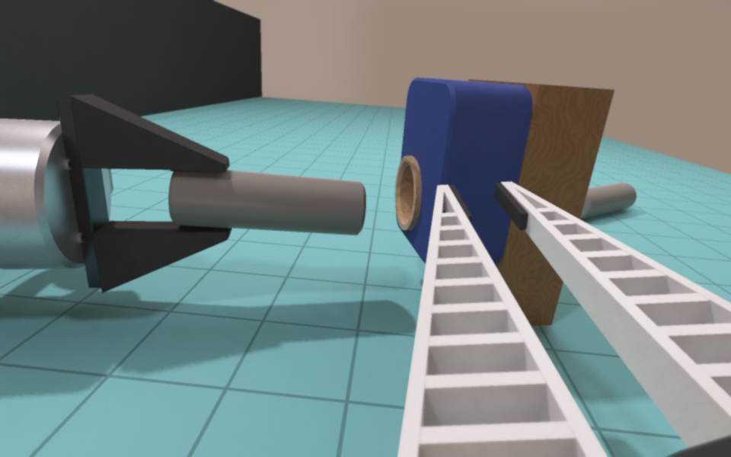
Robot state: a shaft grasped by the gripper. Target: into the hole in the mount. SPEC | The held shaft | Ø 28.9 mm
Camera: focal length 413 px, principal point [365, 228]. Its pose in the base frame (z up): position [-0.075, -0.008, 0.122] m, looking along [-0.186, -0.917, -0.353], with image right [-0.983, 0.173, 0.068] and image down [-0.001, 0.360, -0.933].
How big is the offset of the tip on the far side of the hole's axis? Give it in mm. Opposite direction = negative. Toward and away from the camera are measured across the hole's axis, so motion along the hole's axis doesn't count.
-6

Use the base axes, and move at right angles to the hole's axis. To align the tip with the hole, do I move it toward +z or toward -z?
+z

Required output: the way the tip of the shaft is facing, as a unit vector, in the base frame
[-1.00, 0.00, -0.07]

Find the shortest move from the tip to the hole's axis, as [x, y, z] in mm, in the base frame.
[0.0, -8.1, 6.8]

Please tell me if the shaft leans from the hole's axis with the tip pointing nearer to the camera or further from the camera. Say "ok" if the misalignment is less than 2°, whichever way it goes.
ok

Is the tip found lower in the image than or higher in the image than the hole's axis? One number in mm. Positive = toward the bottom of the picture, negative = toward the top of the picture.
9

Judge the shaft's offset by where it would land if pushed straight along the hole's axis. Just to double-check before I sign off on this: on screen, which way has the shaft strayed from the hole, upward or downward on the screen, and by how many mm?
Downward, 9 mm
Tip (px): [361, 208]
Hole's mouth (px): [404, 193]
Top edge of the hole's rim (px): [404, 165]
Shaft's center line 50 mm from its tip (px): [265, 201]
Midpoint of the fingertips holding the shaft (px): [229, 198]
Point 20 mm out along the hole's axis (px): [369, 192]
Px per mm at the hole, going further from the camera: 0.5
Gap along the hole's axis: 26 mm
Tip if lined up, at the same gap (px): [359, 192]
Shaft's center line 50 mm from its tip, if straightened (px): [265, 208]
